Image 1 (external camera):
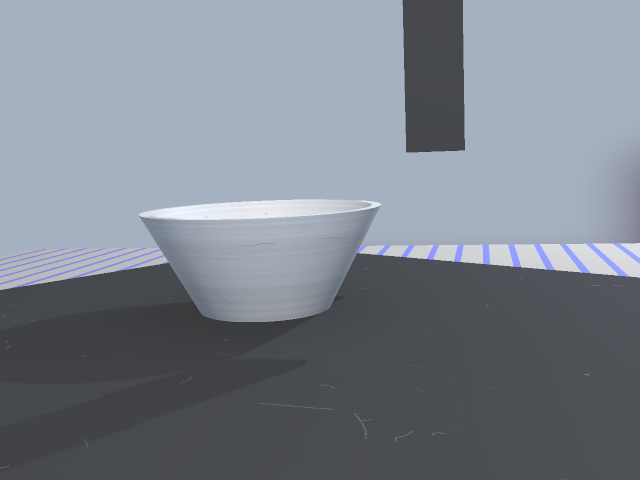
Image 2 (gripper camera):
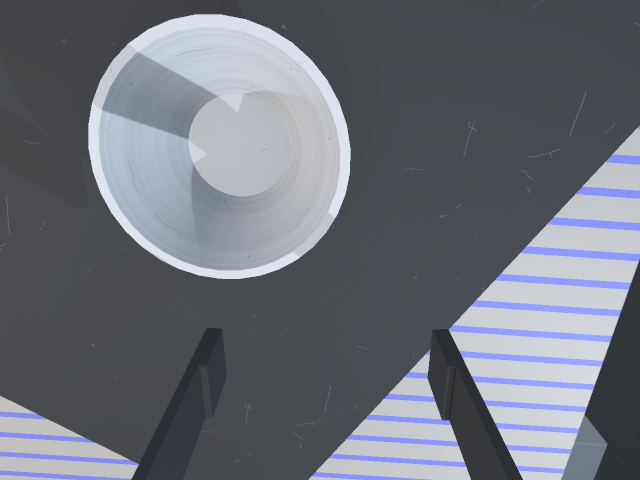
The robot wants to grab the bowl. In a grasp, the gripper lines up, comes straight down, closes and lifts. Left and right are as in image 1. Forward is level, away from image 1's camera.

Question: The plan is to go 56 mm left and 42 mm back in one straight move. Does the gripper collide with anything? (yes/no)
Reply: no
